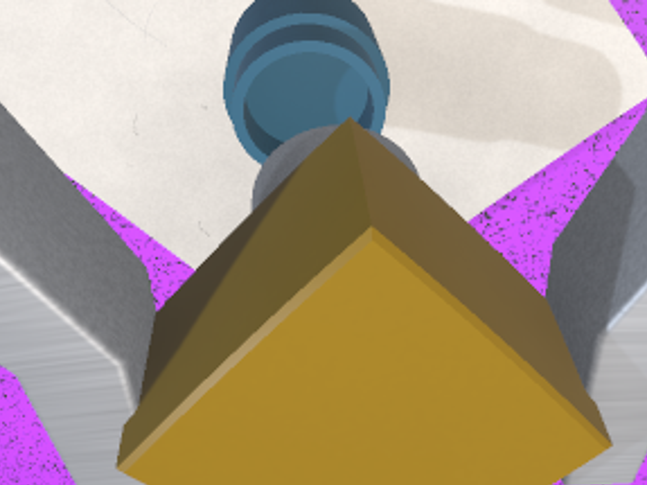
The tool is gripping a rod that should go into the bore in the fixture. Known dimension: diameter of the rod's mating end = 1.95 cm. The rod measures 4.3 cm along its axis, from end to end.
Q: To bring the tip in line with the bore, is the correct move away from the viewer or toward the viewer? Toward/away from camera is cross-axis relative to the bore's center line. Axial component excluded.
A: Away

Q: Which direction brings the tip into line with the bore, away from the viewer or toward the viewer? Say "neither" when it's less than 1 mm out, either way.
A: Away

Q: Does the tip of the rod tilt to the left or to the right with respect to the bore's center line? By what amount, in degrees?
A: 0 deg

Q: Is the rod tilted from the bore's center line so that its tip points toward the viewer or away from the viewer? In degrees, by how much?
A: 0 deg

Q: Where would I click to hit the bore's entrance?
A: (308, 112)

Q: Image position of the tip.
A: (336, 195)

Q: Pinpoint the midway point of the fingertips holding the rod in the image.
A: (361, 440)

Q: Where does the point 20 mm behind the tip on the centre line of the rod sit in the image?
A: (348, 287)

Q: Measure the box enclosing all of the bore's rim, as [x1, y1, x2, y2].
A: [243, 52, 373, 168]

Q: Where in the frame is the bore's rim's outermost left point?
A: (243, 119)

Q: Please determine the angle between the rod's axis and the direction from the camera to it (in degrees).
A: 27 deg

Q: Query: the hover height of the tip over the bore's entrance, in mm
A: 44 mm

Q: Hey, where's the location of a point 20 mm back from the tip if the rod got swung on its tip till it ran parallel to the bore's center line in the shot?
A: (348, 287)

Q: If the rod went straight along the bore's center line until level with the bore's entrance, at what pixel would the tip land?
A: (320, 77)
